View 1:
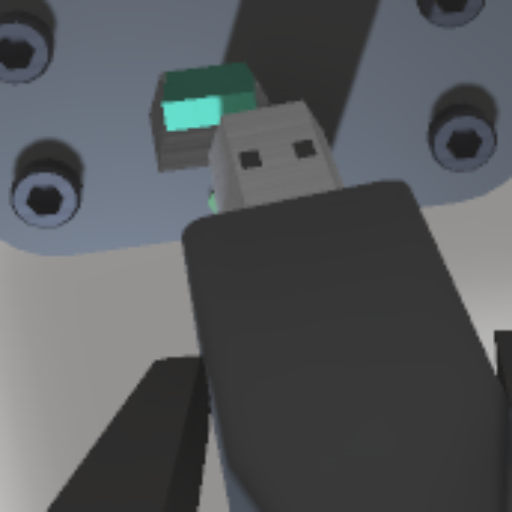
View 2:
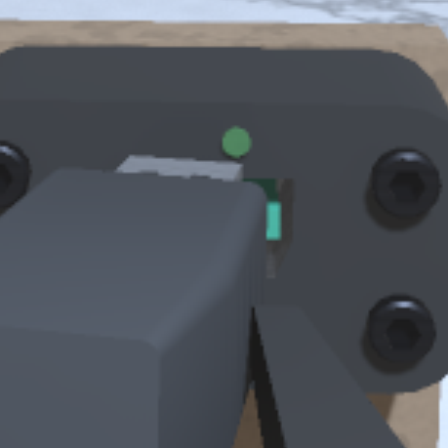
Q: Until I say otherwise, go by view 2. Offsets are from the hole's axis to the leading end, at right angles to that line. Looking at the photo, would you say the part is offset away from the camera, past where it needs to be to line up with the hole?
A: No
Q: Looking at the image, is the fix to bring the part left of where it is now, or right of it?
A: The fix is to bring it right.
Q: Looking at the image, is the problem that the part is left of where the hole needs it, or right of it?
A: It's left of it.
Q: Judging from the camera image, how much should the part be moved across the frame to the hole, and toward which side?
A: 3.7 mm toward the right
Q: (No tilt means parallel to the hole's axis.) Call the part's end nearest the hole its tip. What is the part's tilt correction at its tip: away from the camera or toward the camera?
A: The tip needs 8° toward the camera.
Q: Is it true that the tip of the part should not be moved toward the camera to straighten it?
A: No
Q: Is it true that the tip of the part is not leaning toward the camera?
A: Yes
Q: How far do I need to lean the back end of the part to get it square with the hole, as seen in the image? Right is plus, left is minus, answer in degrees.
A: 8°
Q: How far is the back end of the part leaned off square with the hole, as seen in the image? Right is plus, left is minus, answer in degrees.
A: -8°
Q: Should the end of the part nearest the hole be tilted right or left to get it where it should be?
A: left
